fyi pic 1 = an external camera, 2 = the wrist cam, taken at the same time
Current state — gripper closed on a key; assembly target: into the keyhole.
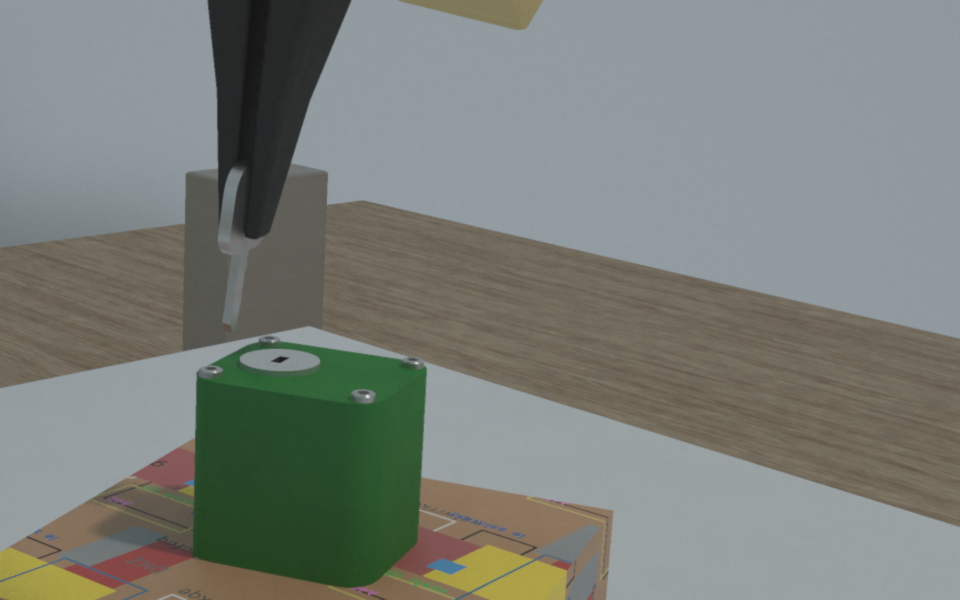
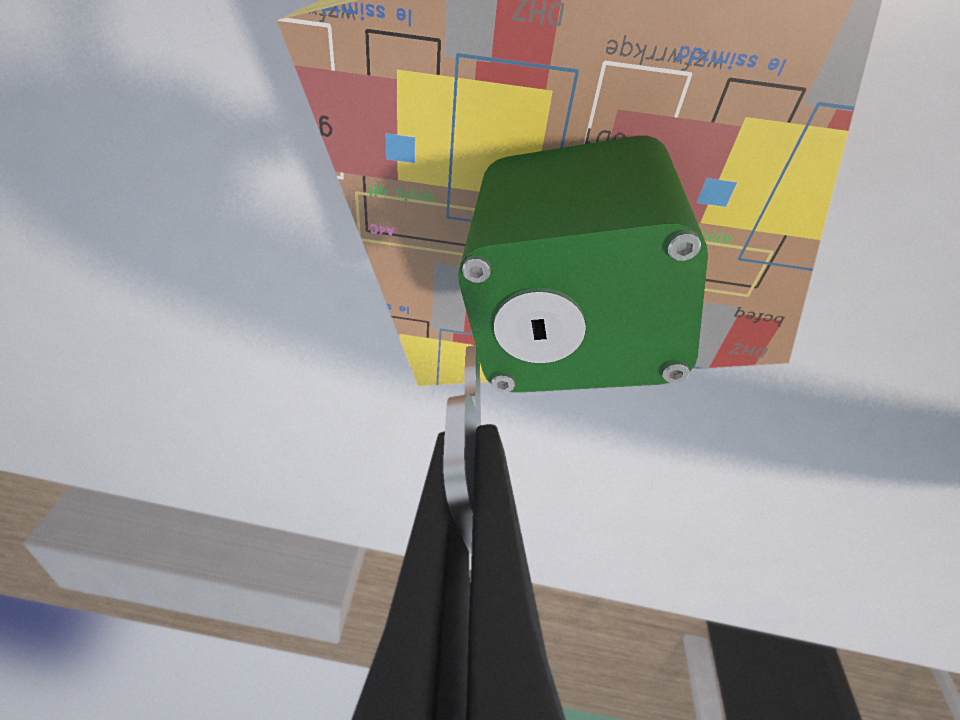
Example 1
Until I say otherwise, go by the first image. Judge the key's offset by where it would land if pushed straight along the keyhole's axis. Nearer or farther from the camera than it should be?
farther
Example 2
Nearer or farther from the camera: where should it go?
nearer
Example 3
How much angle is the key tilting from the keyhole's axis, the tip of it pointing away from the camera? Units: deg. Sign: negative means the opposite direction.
4
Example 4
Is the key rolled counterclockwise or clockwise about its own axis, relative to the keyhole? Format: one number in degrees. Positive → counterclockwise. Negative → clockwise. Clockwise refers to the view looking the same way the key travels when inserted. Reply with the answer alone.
2
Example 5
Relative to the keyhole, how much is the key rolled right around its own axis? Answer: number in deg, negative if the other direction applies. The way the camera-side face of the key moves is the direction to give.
2
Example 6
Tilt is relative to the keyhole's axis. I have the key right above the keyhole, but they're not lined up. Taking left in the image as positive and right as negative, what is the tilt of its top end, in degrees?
-6°
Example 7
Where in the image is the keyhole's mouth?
(280, 359)
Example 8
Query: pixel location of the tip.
(229, 330)
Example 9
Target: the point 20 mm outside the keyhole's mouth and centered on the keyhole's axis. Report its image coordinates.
(282, 293)
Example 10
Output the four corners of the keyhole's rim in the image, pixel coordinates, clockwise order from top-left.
(269, 361), (279, 356), (290, 357), (280, 363)
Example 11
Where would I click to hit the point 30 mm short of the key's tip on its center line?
(243, 234)
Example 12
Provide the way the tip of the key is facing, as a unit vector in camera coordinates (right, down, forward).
[-0.17, 0.94, 0.28]
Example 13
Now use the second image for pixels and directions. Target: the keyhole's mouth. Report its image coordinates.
(539, 329)
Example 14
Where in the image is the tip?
(471, 348)
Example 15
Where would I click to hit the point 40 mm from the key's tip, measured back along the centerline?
(471, 479)
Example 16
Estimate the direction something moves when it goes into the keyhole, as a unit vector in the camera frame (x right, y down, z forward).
[0.12, -0.67, 0.73]
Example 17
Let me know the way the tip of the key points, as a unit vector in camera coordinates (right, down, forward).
[0.00, -0.66, 0.75]
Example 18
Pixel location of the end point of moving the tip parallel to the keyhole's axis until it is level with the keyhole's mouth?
(474, 332)
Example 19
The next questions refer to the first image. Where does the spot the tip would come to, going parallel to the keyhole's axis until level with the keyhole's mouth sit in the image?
(229, 351)
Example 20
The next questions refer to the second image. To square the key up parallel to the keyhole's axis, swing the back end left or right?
Left
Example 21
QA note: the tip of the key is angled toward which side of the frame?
Left
